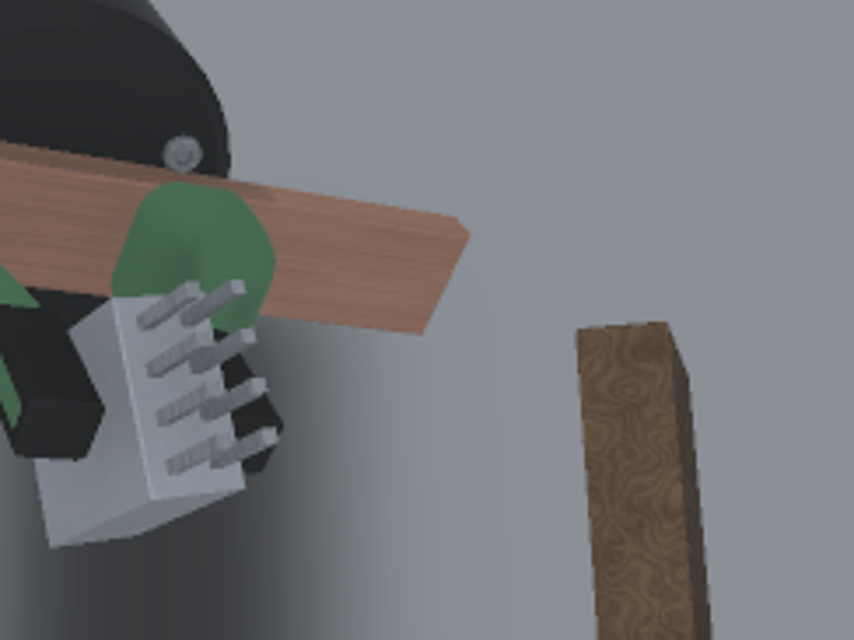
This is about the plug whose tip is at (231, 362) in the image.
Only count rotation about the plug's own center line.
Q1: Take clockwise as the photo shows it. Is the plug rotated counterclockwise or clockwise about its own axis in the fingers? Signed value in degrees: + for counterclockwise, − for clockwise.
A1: 10
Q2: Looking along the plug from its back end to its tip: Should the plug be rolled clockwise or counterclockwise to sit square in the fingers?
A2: Counterclockwise
